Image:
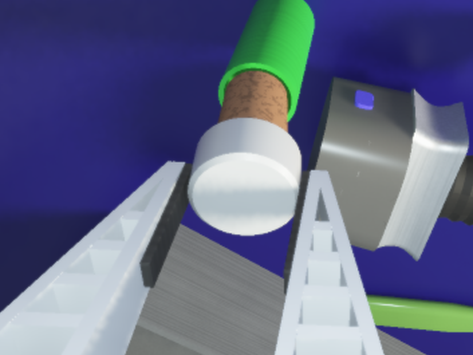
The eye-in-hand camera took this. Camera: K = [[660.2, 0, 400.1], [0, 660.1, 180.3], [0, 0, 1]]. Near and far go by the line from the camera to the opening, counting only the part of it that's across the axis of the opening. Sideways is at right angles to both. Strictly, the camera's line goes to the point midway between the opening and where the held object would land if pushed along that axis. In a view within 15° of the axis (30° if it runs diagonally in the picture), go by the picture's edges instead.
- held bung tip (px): (256, 97)
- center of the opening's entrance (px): (257, 98)
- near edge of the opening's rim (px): (267, 70)
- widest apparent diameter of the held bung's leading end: 62 px
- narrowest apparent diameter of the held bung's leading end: 50 px
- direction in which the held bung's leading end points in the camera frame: [-0.10, -0.65, 0.76]
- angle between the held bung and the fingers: 7.5 degrees
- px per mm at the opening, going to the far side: 3.5
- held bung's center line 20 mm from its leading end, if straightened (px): (241, 142)
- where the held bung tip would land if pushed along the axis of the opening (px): (258, 91)
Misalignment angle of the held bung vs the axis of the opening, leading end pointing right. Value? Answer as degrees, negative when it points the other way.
-6.3
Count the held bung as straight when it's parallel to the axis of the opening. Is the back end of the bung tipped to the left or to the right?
right
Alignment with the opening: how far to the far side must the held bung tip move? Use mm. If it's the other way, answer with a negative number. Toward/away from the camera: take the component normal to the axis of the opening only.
2.0
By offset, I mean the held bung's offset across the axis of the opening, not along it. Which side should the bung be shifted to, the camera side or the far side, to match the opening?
The far side, 2.0 mm.
